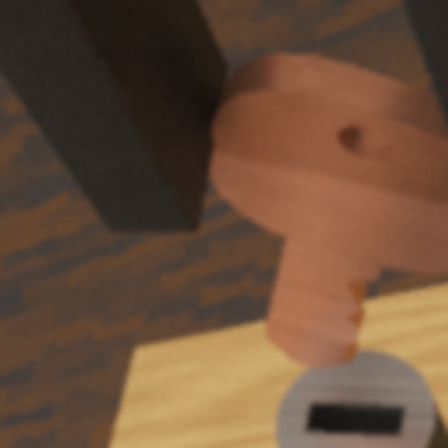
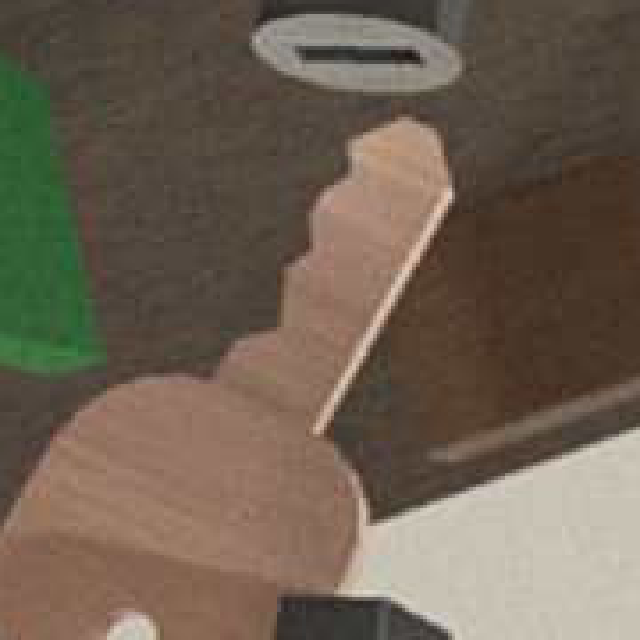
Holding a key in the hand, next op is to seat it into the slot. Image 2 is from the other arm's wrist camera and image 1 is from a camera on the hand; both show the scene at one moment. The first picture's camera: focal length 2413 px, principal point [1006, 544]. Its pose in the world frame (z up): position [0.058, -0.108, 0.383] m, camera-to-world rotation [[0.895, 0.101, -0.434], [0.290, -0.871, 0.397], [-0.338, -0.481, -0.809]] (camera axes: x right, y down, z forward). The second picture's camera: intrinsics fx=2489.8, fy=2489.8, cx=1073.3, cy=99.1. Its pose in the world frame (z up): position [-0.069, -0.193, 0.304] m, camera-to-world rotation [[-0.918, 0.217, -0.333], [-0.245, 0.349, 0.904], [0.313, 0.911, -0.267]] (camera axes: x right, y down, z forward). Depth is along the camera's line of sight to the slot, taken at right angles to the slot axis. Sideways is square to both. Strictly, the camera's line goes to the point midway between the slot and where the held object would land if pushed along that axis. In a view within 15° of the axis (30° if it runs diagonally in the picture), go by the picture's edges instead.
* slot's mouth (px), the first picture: [355, 419]
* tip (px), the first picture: [308, 354]
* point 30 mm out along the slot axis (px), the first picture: [251, 228]
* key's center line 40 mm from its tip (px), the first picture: [376, 104]
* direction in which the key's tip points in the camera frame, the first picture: [-0.37, 0.36, 0.86]
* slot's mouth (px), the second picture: [358, 54]
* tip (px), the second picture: [422, 129]
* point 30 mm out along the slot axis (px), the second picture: [294, 505]
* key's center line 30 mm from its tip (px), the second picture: [189, 539]
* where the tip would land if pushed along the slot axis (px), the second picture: [429, 79]
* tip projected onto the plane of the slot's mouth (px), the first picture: [319, 375]

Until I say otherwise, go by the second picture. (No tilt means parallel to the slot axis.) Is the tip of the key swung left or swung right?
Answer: It's swung right.

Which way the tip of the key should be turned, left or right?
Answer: It should be turned to the left.

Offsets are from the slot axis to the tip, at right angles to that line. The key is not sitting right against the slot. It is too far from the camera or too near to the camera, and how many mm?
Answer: Too far from the camera, by 2.8 mm.

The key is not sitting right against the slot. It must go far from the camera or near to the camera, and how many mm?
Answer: Near to the camera, by 2.8 mm.

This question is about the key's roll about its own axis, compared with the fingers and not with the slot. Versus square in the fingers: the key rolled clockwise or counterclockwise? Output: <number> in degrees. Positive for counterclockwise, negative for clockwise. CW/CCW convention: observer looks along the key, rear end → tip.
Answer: -8

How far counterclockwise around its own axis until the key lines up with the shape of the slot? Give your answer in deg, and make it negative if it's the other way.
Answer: +5
